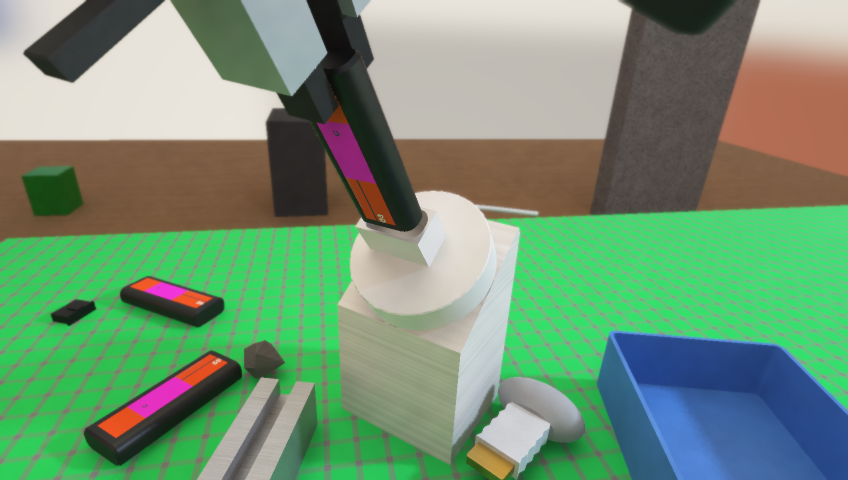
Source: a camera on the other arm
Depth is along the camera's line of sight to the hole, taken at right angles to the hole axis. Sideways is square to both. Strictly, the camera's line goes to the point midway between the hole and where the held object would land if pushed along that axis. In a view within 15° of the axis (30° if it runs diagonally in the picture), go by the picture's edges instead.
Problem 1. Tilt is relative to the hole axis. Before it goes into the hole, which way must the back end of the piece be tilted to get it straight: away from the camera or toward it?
The back end must be tilted 5° toward the camera.

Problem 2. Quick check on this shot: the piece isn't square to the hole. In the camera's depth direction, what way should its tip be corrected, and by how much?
Away from the camera, 5°

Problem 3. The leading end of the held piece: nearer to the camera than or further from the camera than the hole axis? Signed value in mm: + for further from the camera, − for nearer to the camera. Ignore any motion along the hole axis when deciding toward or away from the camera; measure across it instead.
-4.9

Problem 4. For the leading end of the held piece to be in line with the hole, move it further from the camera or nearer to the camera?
further

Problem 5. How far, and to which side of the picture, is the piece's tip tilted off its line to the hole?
3° to the left

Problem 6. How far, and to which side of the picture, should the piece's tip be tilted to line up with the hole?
3° to the right

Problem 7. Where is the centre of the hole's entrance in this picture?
(395, 219)

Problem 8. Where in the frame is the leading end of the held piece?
(392, 217)

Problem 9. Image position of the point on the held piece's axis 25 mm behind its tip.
(374, 178)

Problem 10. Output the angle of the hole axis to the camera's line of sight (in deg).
42

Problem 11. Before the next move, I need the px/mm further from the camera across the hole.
1.5

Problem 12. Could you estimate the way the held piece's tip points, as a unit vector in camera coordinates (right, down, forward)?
[0.26, 0.62, 0.74]

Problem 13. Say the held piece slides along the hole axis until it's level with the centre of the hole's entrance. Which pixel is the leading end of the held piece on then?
(397, 226)

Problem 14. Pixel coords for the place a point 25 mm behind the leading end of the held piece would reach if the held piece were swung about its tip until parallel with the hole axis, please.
(373, 182)

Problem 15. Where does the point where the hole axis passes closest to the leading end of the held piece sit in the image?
(390, 209)
